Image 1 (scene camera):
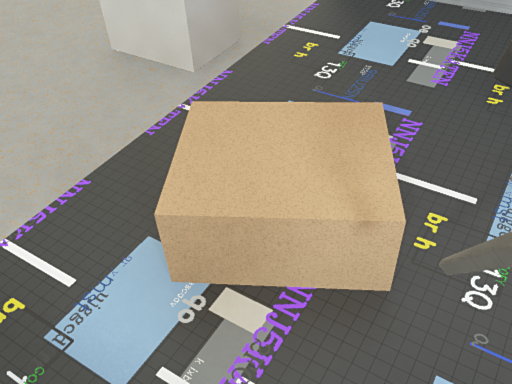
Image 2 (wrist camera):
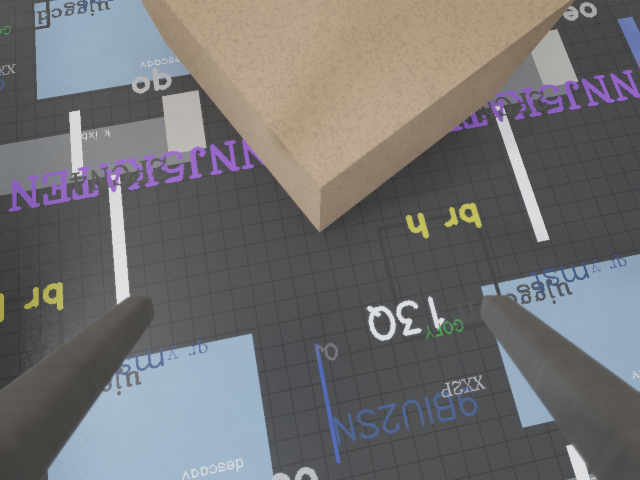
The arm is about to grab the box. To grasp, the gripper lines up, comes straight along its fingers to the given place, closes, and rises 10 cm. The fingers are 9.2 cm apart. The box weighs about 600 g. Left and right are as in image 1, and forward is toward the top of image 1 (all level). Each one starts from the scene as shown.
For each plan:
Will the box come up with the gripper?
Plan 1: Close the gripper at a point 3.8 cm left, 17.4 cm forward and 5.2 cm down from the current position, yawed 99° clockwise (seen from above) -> No
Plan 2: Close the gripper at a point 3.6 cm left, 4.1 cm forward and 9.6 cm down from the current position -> No
